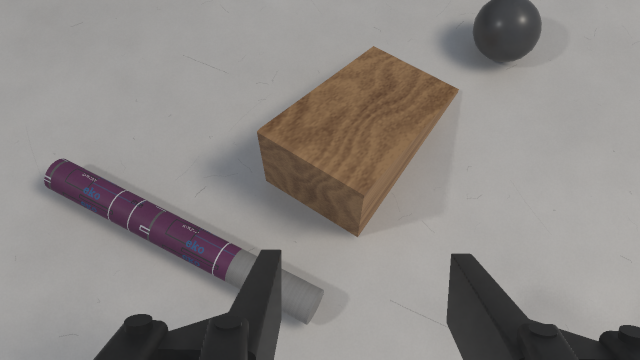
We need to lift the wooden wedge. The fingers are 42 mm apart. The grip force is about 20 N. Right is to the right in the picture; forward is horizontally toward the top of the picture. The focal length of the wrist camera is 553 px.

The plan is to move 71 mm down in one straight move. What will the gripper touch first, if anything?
Nothing

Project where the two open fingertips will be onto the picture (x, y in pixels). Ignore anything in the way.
(294, 343) and (408, 345)

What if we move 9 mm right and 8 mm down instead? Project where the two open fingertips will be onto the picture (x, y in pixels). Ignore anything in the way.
(317, 294) and (476, 297)

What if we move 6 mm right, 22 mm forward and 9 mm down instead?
(307, 220) and (455, 223)
